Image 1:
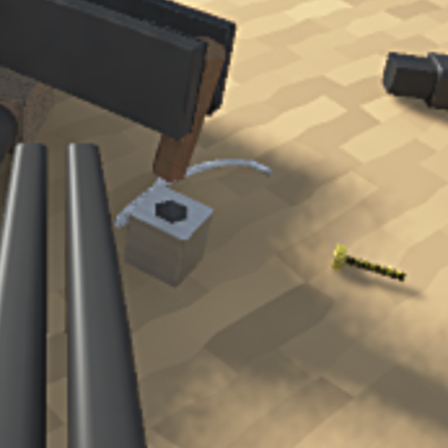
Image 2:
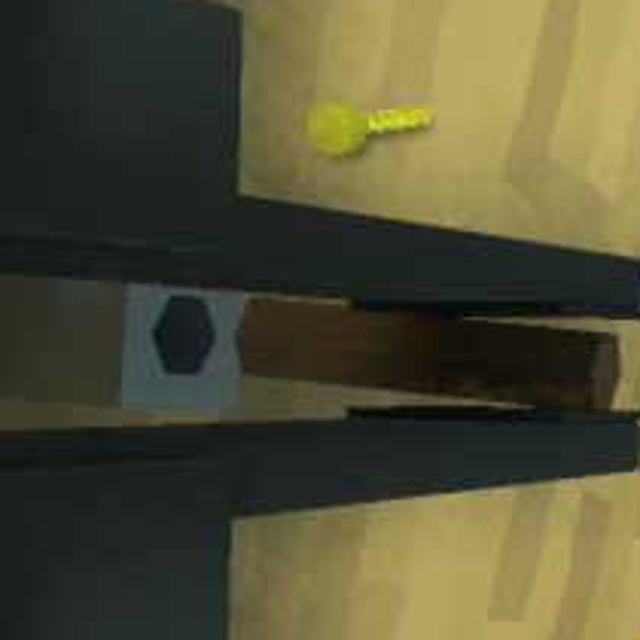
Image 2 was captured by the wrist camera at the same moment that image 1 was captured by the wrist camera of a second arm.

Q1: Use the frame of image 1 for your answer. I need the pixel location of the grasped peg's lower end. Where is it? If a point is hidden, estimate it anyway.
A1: (168, 170)
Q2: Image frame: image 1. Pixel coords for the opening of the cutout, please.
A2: (171, 211)
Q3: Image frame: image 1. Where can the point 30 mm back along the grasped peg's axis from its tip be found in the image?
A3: (198, 77)
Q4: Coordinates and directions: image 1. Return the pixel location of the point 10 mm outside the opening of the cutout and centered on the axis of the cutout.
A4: (176, 181)
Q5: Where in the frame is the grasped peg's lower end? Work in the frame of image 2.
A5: (258, 336)
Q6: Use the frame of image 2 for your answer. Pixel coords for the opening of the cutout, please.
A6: (185, 335)
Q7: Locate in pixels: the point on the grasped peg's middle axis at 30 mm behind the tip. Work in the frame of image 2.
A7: (528, 364)
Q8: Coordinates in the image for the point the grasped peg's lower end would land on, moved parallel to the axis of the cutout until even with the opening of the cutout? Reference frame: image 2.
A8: (165, 329)
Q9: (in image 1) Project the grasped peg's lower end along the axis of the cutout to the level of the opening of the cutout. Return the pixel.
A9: (163, 205)
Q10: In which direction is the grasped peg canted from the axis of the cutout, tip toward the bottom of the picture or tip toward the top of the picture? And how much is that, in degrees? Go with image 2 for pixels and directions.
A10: Up, 2°
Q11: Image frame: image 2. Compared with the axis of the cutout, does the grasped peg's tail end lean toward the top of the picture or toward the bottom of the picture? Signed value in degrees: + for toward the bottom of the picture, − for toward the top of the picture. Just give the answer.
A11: 2
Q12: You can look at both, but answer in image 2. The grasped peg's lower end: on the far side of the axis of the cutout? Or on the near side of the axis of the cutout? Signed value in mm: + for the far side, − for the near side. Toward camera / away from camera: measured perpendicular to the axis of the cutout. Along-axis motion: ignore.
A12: -3.0
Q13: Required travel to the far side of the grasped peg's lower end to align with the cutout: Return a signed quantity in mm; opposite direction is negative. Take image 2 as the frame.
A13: 3.0
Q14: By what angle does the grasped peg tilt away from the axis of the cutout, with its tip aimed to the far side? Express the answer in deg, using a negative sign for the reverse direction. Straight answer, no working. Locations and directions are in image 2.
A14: -9
